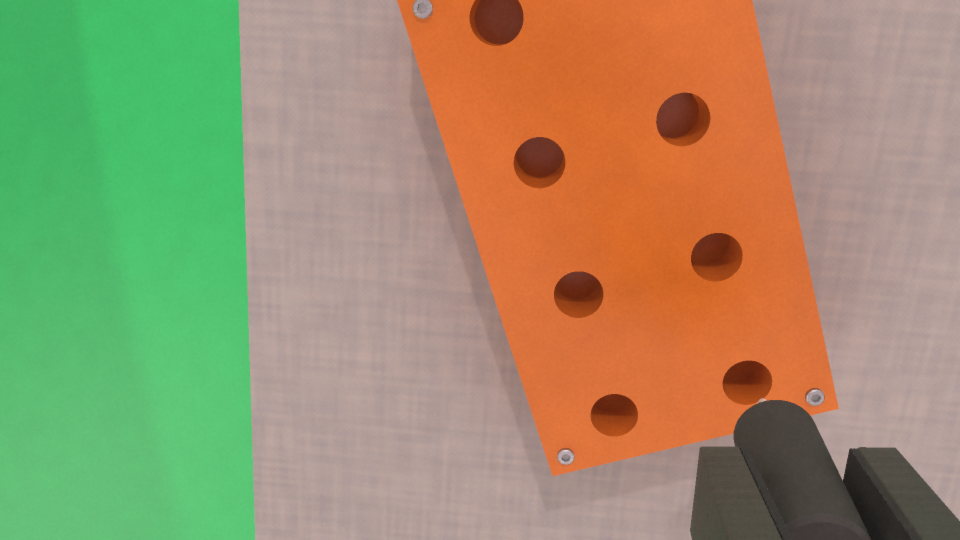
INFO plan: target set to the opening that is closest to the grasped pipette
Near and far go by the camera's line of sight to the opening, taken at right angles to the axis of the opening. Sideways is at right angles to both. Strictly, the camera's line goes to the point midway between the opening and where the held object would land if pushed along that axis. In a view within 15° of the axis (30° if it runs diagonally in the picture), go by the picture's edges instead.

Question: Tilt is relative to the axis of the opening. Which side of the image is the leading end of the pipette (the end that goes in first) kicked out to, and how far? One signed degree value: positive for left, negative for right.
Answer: -5°
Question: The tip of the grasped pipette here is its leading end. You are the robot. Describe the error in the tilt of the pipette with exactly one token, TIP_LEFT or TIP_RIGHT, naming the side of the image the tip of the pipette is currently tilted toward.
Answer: TIP_RIGHT
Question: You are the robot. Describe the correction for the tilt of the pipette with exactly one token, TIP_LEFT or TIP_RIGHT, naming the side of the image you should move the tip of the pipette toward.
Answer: TIP_LEFT
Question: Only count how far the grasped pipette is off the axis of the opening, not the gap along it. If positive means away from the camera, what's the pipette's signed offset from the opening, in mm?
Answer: -5.0 mm
